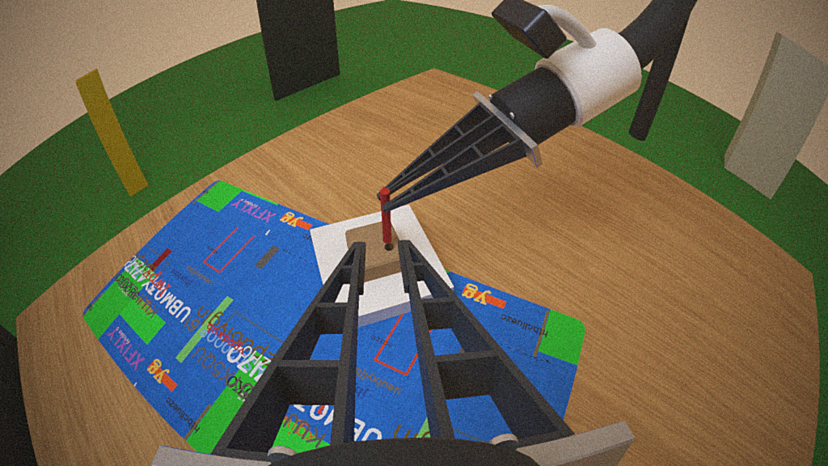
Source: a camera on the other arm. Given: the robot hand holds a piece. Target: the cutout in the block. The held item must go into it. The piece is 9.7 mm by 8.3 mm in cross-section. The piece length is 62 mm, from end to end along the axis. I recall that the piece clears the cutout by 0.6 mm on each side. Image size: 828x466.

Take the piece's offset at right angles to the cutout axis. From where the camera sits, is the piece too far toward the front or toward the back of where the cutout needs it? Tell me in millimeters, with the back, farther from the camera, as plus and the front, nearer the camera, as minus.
+3.5 mm
